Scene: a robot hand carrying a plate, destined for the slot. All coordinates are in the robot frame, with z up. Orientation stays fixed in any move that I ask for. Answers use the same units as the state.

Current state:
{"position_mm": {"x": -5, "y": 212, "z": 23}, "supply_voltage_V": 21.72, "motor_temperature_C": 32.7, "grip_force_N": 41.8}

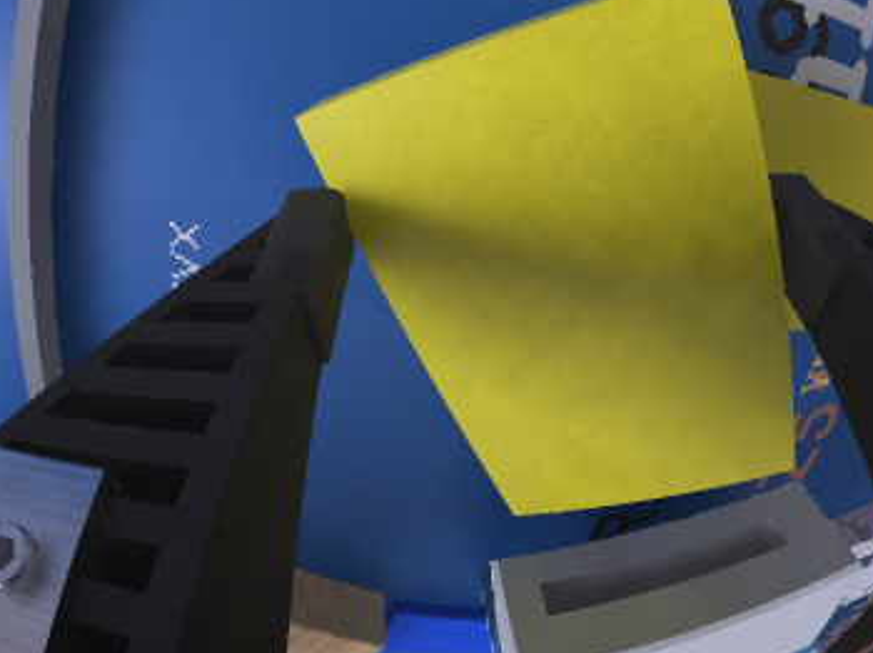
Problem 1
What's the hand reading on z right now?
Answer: 23
